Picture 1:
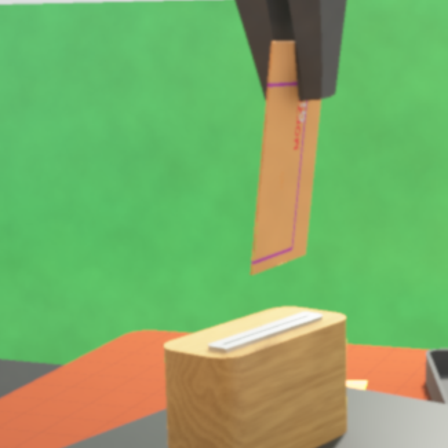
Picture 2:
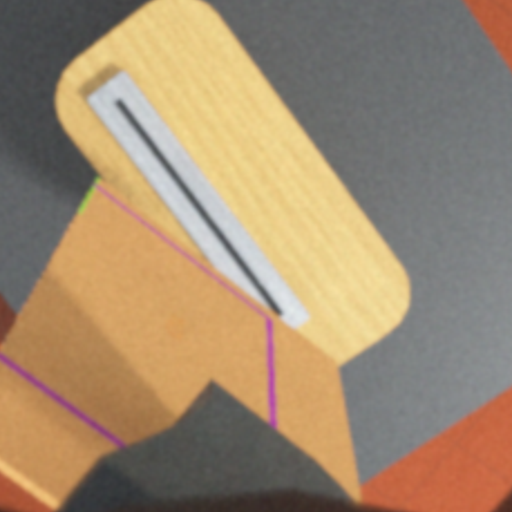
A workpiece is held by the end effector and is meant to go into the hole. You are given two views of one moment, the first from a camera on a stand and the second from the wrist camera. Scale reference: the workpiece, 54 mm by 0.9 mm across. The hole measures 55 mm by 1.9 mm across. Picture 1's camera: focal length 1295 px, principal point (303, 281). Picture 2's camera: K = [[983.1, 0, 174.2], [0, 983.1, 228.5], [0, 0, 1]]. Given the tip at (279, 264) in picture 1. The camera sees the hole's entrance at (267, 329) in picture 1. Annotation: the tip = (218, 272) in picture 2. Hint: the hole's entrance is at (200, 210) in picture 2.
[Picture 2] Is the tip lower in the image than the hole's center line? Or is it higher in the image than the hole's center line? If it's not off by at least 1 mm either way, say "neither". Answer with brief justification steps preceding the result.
Tip at (218, 272), hole at (200, 210)
Gap along the axis ≈ 24.8 mm
Pushed straight in, it lands at (217, 241)
Its miss has a component of 30.6 px down in the image
Scale that way ≈ 4.88 px/mm
Offset = 30.6 / 4.88 = 6.3 mm
Answer: lower

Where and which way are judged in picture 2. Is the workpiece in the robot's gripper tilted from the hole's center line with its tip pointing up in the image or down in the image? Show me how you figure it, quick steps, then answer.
Tip at (218, 272)
30 mm back along its center line: (211, 344)
If it were straight, that would be at (219, 324)
The difference has a component of 21.2 px down in the image
At about 6.49 px/mm, that's 21.2 / 6.49 = 3.3 mm
Its rear end leans asin(3.3 / 30) = 6° that way, so its tip points up in the image
Answer: up

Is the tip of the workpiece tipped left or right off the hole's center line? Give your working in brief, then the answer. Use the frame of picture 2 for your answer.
Tip at (218, 272)
30 mm back along its center line: (211, 344)
If it were straight, that would be at (219, 324)
The difference has a component of 8.0 px left
At about 6.8 px/mm, that's 8.0 / 6.8 = 1.2 mm
Its rear end leans asin(1.2 / 30) = 2° that way, so its tip points right
Answer: right

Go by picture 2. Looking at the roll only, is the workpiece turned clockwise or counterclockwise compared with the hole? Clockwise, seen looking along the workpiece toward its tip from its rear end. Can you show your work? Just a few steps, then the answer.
Across its tip, its midline runs from (103, 183) to (329, 357)
Matched to the hole, that would run from (129, 158) to (302, 379)
So it's rolled about 14° counterclockwise
Answer: counterclockwise
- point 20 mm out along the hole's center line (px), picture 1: (266, 279)
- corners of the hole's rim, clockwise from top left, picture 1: (221, 343), (306, 315), (309, 315), (225, 344)
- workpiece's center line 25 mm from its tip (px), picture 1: (285, 201)
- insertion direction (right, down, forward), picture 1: [0.02, 0.98, 0.21]
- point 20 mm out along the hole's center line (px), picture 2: (199, 231)
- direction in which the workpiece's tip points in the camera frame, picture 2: [0.08, -0.31, 0.95]
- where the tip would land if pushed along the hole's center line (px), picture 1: (280, 325)
